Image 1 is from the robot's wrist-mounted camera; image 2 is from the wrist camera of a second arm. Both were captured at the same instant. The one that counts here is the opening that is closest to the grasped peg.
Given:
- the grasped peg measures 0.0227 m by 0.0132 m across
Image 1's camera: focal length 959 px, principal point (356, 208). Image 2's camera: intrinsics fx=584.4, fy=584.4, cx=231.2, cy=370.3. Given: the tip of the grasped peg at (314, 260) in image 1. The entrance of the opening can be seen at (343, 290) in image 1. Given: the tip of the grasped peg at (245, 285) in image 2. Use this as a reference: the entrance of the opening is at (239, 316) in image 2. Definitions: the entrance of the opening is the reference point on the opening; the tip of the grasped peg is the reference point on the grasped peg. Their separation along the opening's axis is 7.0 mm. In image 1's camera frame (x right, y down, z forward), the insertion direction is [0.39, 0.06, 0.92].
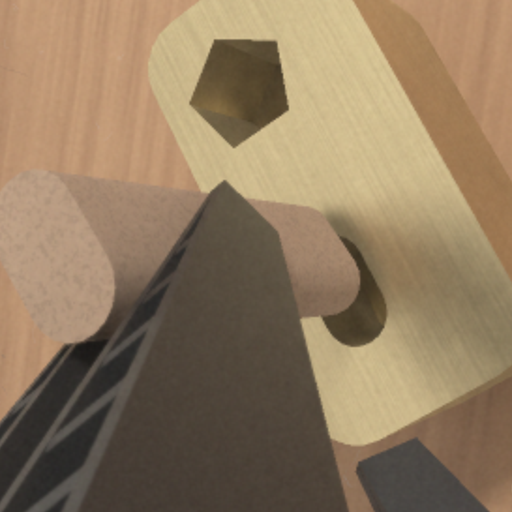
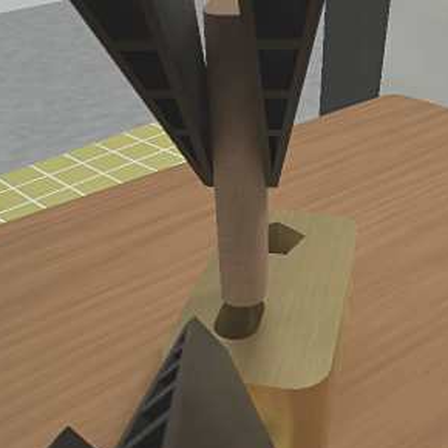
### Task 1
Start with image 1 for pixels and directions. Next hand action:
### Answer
Twist the grasped peg 7 degrees clockwise, as seen from its tail end. Move the grasped peg 6.0 mm toward the bottom of the picture and 2.9 mm to the near side. Then push it straight in.
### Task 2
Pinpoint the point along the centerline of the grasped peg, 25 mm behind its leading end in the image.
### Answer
(250, 258)
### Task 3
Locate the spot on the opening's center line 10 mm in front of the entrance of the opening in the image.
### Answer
(322, 291)
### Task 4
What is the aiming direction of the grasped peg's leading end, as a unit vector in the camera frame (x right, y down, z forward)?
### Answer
[0.39, 0.06, 0.92]
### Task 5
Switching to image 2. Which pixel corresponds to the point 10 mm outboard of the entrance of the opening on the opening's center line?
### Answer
(238, 289)
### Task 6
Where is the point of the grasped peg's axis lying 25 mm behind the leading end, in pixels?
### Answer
(242, 209)
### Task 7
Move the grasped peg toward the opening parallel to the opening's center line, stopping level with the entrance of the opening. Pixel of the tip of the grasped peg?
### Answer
(245, 303)
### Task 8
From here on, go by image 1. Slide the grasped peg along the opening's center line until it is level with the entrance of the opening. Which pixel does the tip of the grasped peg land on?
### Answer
(329, 260)
